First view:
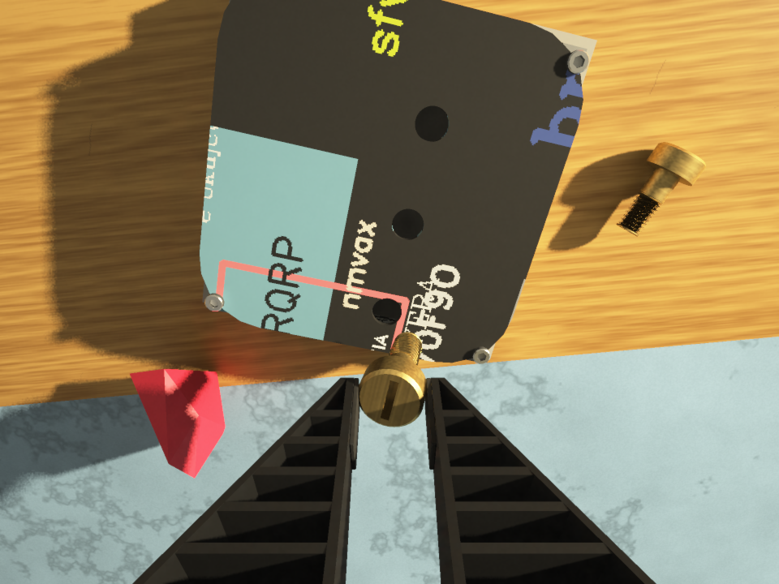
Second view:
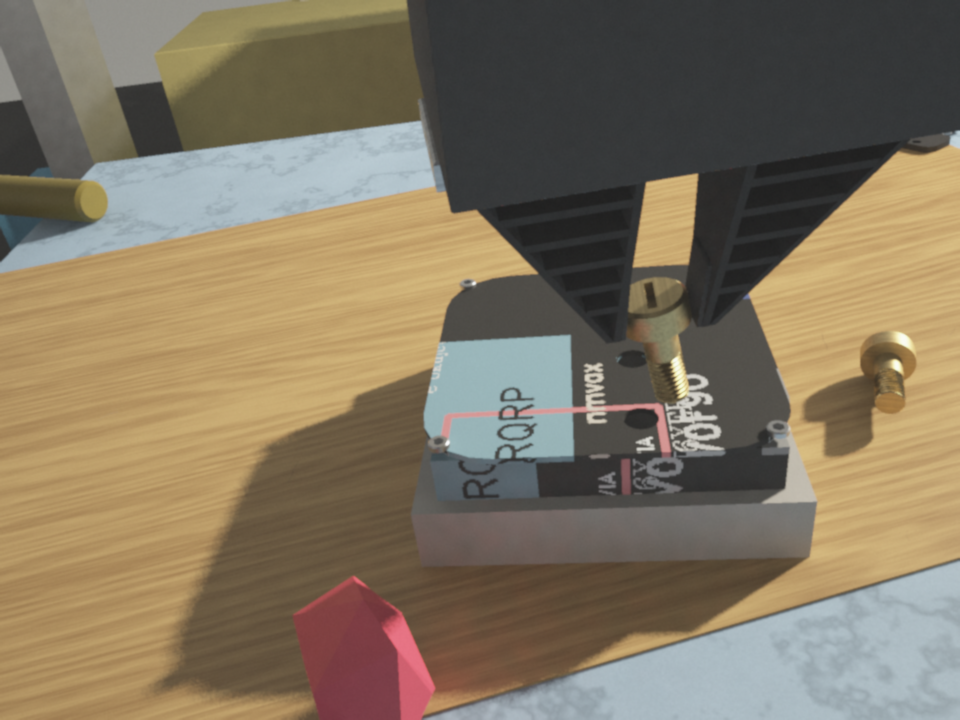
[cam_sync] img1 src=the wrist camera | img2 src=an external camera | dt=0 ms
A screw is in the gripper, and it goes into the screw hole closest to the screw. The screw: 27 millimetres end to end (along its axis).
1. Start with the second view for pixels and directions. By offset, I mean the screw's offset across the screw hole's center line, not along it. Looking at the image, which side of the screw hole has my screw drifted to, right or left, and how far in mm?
Right, 7.2 mm
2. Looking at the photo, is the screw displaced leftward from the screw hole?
No
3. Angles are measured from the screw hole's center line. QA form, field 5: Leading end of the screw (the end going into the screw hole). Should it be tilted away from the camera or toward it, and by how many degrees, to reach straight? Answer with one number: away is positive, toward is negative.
-4°
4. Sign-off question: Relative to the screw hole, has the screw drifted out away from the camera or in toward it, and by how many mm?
In toward the camera, 3.2 mm
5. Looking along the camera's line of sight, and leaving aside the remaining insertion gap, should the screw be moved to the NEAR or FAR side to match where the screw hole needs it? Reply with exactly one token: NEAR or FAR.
FAR
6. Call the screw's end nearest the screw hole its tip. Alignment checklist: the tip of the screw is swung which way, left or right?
right
